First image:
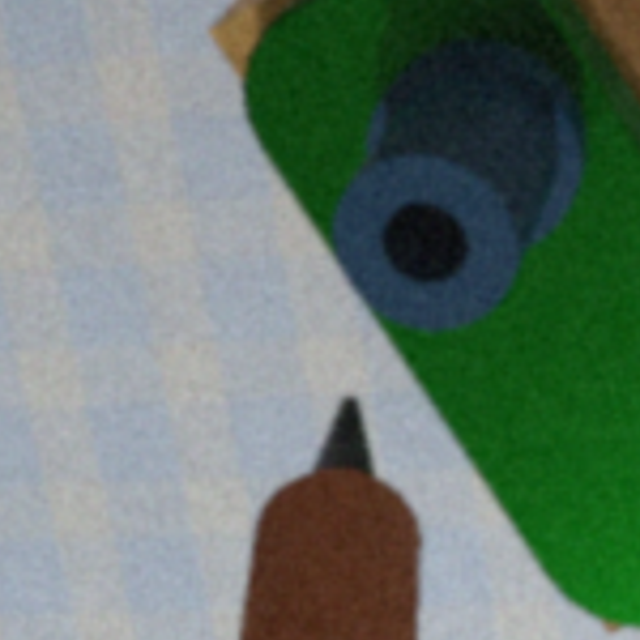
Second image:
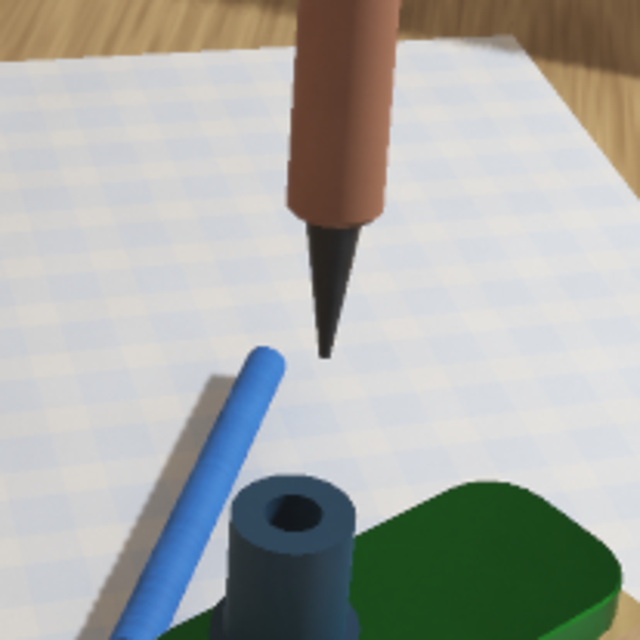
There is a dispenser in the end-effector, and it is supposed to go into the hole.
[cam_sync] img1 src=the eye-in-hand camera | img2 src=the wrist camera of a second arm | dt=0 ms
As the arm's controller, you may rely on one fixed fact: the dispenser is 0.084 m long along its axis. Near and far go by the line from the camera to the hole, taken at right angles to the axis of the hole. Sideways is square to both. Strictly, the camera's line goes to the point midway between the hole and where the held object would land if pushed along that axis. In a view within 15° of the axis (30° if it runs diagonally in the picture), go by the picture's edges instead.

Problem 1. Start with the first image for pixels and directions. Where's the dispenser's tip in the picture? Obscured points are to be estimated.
[350, 403]

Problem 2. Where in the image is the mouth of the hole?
[424, 243]

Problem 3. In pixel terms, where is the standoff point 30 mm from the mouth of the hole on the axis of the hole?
[339, 398]

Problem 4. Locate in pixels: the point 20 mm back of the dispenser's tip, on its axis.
[338, 538]

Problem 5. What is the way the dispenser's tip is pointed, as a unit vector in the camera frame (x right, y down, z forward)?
[0.00, -0.34, 0.94]

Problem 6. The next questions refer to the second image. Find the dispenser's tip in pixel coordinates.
[324, 356]

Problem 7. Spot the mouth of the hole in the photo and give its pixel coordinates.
[293, 513]

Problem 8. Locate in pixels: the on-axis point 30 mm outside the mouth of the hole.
[307, 331]

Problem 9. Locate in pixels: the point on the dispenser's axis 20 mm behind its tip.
[334, 210]

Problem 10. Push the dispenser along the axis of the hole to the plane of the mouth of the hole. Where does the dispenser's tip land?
[311, 513]

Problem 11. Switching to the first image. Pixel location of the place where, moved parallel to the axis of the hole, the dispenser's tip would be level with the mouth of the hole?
[423, 268]

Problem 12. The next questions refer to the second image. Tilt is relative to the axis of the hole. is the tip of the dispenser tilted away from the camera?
no

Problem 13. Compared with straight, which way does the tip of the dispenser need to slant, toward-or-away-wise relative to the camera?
Away from the camera

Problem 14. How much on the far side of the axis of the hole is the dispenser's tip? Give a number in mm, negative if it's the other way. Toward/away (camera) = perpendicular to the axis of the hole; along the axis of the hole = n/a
0.2

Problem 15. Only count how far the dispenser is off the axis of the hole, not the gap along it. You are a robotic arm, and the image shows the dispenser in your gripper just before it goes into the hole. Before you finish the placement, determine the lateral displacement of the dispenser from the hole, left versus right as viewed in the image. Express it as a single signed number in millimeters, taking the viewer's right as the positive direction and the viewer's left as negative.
+2.5 mm

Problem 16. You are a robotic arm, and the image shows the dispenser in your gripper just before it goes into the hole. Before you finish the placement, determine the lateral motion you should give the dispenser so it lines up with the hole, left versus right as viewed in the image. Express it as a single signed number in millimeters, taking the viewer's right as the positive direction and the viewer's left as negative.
-2.5 mm

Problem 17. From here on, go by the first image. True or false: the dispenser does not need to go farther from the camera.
True

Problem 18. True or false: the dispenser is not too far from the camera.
False
